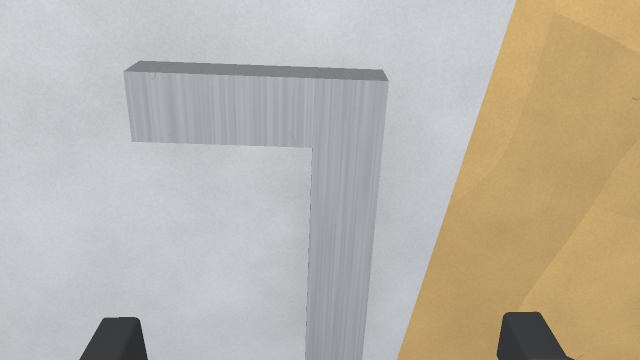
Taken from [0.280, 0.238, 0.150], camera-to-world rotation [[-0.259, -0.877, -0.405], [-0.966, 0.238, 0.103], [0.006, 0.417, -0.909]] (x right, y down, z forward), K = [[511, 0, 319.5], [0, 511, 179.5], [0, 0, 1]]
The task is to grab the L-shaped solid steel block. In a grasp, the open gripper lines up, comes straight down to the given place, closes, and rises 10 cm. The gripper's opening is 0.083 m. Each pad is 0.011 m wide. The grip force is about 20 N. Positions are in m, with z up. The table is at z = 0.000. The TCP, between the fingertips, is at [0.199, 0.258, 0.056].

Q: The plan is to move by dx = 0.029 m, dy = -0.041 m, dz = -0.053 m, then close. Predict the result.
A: A finger hits the L-shaped solid steel block on the way in.

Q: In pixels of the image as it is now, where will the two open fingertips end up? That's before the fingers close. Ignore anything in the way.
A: [287, 112] and [566, 108]
